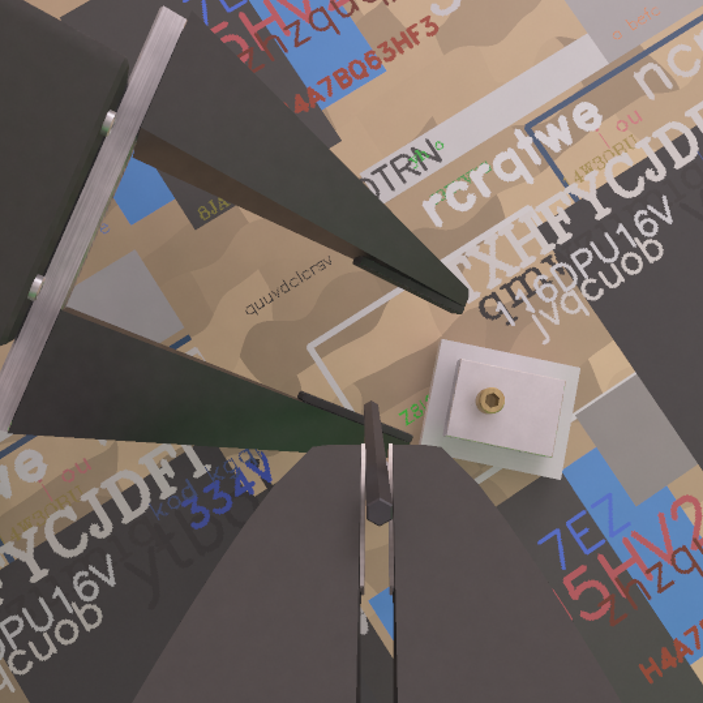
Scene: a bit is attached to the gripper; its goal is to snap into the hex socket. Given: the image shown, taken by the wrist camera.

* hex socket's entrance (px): (492, 400)
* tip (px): (371, 408)
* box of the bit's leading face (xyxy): [364, 400, 378, 415]
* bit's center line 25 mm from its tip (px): (372, 430)
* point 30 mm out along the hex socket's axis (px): (518, 394)
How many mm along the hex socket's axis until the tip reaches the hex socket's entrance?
Can't tell exactly from nearly end-on: probably 3 to 23 mm. A look from the side would settle it.
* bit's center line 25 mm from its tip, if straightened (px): (373, 404)
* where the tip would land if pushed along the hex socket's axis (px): (369, 410)
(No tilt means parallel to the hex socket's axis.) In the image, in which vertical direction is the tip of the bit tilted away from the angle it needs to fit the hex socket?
Up
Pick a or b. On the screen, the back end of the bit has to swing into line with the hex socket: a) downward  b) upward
b
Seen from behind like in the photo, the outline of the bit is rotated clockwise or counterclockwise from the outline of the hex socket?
counterclockwise
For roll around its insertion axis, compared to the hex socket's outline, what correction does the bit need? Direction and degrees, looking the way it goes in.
Clockwise 12°
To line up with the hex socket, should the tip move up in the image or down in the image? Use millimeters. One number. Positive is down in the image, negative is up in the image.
-3
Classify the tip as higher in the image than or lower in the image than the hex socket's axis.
lower
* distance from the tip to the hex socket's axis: 33 mm
